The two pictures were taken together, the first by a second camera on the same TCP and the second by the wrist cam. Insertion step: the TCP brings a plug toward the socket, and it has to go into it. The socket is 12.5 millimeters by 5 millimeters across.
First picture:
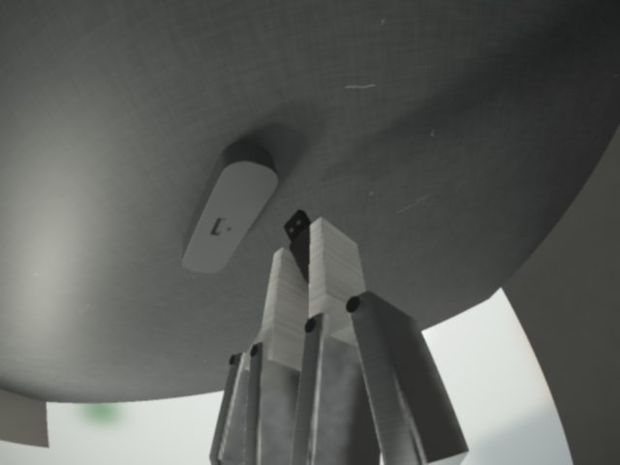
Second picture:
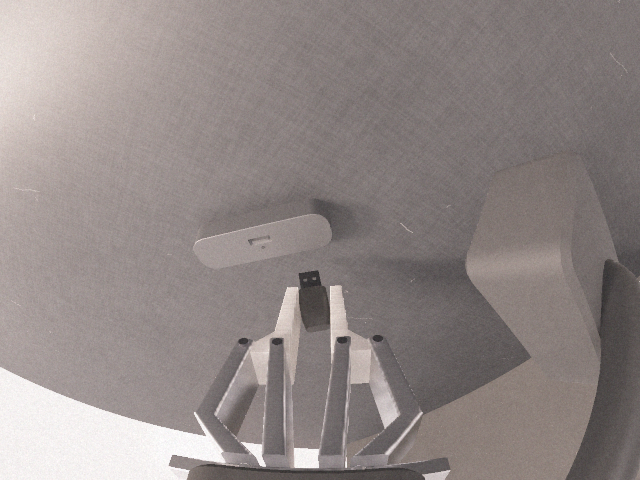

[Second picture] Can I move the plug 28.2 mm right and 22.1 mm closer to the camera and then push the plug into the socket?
Not yet. That move goes the wrong way. Tilt the plug's tail end 6 deg left and 6 deg closer to the camera, pivoting on its tip. Roll it 9 deg counterclockwise, as seen from its tail end. Move the plug 28.2 mm left and 22.1 mm closer to the camera. Then push it straight in.
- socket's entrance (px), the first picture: [218, 227]
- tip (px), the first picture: [293, 218]
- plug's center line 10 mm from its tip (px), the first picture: [302, 234]
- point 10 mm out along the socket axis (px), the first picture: [220, 243]
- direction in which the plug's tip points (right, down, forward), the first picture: [-0.40, -0.74, 0.54]
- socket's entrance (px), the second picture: [259, 240]
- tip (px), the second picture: [308, 273]
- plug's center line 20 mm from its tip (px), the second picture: [313, 302]
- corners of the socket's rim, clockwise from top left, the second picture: [247, 239], [269, 235], [271, 241], [250, 246]
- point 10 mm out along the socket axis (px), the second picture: [258, 253]
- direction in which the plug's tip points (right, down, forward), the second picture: [-0.16, -0.76, 0.63]
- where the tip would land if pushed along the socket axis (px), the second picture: [308, 267]
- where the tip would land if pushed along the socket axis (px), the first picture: [291, 211]
